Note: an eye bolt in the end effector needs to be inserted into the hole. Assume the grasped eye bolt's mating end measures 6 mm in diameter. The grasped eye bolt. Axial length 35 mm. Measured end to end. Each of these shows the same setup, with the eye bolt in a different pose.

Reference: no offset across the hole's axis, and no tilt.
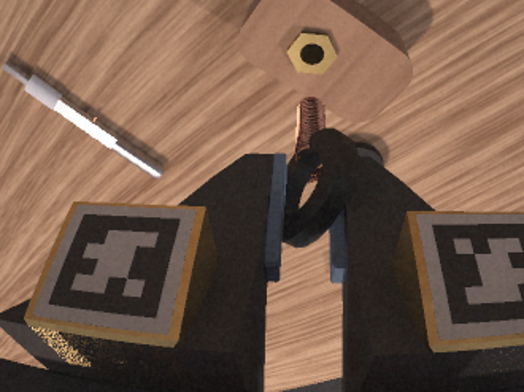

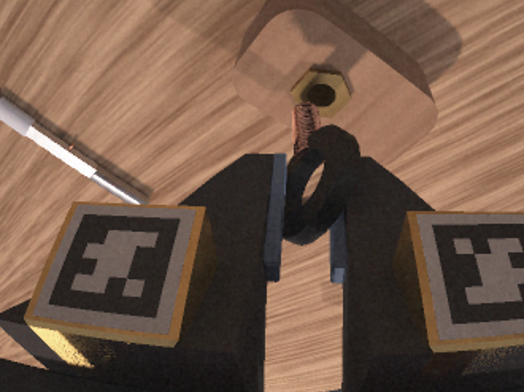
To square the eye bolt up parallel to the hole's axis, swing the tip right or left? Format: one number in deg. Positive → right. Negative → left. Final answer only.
4

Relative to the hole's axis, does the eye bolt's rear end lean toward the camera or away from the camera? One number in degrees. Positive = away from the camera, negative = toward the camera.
-7
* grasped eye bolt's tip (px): (305, 112)
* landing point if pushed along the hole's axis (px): (305, 104)
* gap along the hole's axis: 2.9 mm

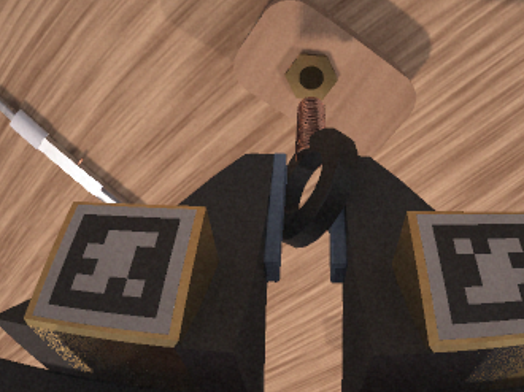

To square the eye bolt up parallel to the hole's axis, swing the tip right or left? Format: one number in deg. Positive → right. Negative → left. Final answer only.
-3

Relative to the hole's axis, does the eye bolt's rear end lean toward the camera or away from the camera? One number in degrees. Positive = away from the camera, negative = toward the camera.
14
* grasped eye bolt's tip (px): (311, 107)
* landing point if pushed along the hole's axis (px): (309, 82)
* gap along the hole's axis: 17.7 mm

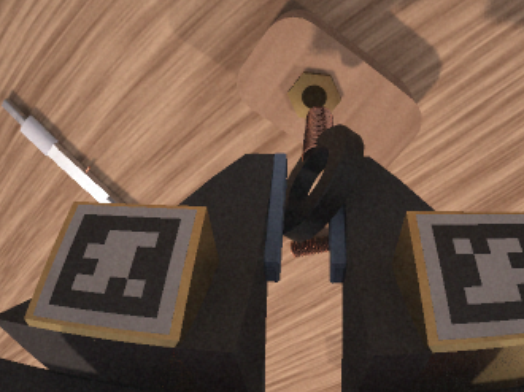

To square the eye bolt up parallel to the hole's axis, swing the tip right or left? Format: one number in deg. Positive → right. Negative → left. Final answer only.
1

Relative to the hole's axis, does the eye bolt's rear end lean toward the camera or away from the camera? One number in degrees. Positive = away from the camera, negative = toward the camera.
7
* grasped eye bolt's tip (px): (319, 117)
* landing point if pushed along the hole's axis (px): (321, 97)
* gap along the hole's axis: 13.7 mm

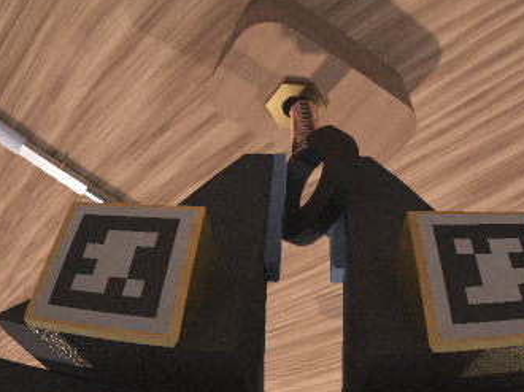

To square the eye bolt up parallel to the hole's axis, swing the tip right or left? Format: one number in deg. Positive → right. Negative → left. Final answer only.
4

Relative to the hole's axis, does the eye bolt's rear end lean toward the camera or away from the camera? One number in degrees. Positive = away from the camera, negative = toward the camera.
-3
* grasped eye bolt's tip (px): (303, 110)
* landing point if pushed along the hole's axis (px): (303, 107)
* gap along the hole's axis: 1.3 mm

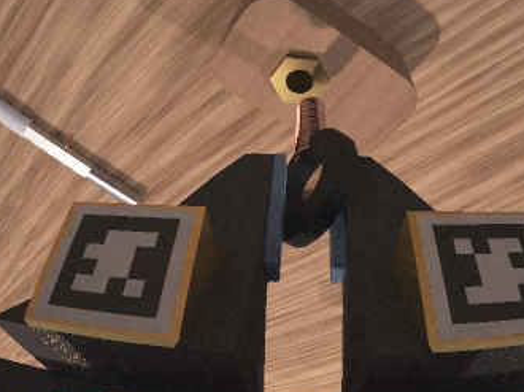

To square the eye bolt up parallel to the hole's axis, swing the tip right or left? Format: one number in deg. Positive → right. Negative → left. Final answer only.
0

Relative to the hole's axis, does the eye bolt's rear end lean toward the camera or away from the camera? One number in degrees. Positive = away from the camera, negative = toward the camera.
0
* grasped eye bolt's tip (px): (311, 107)
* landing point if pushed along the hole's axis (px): (311, 91)
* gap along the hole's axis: 6.5 mm

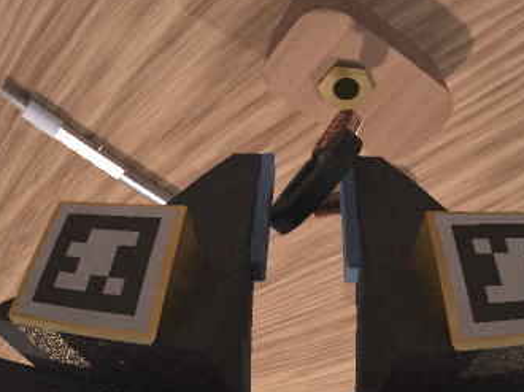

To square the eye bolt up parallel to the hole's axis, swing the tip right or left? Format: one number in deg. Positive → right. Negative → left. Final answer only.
-17

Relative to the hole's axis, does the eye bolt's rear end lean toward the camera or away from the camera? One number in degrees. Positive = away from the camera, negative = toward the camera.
-12
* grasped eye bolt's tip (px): (348, 120)
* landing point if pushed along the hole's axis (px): (345, 93)
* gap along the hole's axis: 10.8 mm

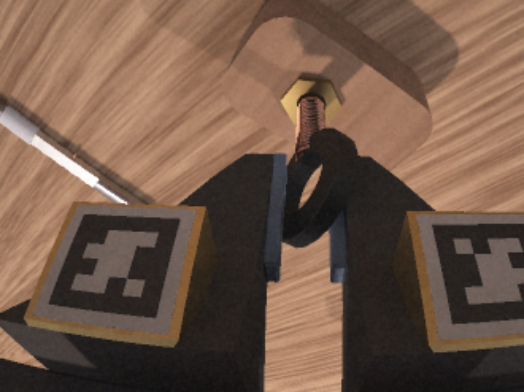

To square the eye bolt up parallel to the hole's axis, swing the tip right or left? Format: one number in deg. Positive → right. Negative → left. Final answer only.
3

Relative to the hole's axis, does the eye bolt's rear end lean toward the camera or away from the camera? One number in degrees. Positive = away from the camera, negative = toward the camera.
0
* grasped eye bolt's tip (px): (311, 107)
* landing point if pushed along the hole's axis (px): (311, 105)
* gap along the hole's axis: 0.8 mm
